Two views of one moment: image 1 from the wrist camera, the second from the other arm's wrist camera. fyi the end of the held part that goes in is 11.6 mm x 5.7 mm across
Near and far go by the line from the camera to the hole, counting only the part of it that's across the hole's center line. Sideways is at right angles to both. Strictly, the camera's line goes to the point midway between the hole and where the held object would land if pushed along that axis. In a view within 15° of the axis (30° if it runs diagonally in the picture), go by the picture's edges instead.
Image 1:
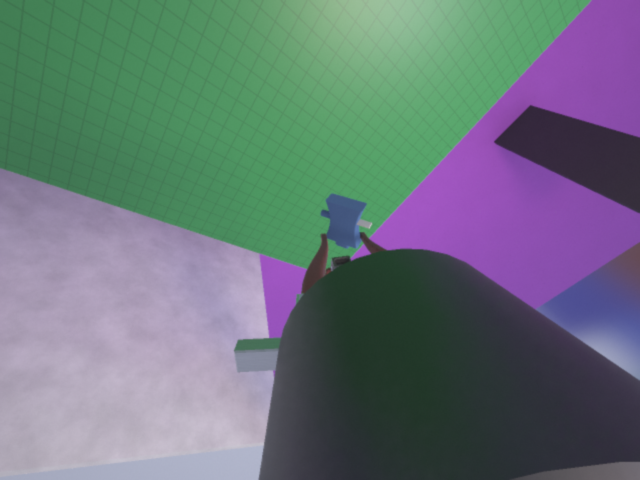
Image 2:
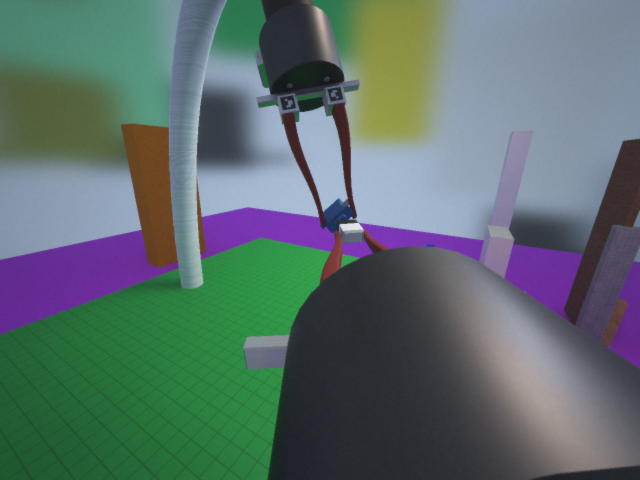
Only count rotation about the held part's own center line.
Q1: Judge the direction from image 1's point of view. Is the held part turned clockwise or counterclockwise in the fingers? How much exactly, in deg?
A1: clockwise, 31°
